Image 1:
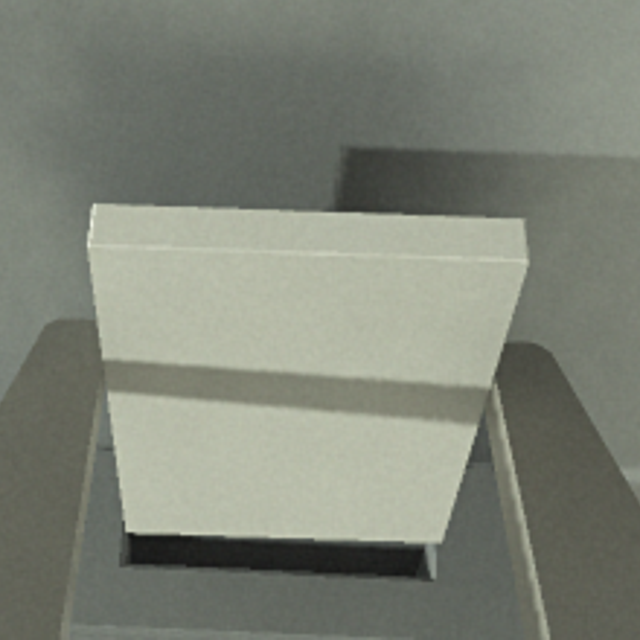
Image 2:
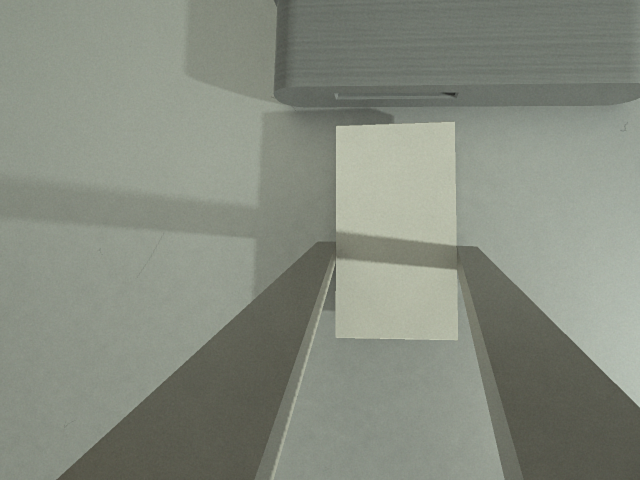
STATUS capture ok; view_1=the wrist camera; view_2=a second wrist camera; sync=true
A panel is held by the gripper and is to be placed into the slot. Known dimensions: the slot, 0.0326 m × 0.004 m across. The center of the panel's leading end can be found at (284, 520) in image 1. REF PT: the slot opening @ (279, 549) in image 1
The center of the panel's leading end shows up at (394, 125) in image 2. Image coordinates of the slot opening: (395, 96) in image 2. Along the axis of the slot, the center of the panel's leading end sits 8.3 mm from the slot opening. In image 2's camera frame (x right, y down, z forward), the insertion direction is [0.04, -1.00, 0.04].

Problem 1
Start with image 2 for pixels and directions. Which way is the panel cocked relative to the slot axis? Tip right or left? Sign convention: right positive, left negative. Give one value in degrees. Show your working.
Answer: Tip at (394, 125)
50 mm back along its center line: (395, 306)
If it were straight, that would be at (388, 305)
The difference has a component of 7.0 px right
At about 3.71 px/mm, that's 7.0 / 3.71 = 1.9 mm
Its rear end leans asin(1.9 / 50) = 2° that way, so its tip points left
=> -2
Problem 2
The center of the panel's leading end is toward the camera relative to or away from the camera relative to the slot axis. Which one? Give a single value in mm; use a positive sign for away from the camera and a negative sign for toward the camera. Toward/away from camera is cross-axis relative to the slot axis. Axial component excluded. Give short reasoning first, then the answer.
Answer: Image 2: tip at (394, 125), slot at (395, 96)
Image 1: tip at (284, 520), slot at (279, 549)
Let g be the gap along the axis, d the offset away from image 2's camera, and s the offset to the right in image 2
s ≈ 0.0 mm
In image 2 it looks 7.8 mm out along the axis: 0.95 g + 0.31 d = 7.8
In image 1 it looks 2.8 mm out along the axis: 0.35 g + 0.93 d - 0.14 s = 2.8
Solving: g = 8.2 mm, d = -0.1 mm
=> -0.1
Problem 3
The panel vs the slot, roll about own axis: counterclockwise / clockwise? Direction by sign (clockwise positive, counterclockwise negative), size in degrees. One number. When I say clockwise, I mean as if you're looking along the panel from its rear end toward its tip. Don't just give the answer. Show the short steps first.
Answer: Across its tip, its midline runs from (336, 127) to (453, 123)
Matched to the slot, that would run from (336, 127) to (453, 123)
So it's rolled about 0°
=> 0
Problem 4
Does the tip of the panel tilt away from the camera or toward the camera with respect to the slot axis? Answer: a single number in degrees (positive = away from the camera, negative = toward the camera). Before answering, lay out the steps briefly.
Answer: If it were straight, the panel would be seen about 75° from end-on
It's seen about 73° from end-on
Its rear end leans 75 - 73 = 2° toward the camera, so its tip points away from the camera
=> 2
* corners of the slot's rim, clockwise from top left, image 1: (128, 523), (429, 538), (430, 575), (125, 561)
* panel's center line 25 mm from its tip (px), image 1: (292, 420)
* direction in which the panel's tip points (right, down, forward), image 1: [-0.03, 0.65, 0.76]
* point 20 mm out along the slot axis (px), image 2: (393, 167)
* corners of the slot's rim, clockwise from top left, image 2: (336, 94), (456, 93), (454, 97), (338, 98)
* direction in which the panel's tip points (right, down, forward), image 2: [0.00, -1.00, 0.07]
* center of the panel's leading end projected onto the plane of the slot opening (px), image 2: (395, 95)
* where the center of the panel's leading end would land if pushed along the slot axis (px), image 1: (279, 550)
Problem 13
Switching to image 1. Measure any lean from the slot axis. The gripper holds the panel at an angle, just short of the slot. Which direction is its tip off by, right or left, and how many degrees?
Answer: Right, 2 degrees
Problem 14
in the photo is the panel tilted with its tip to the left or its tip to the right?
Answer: right
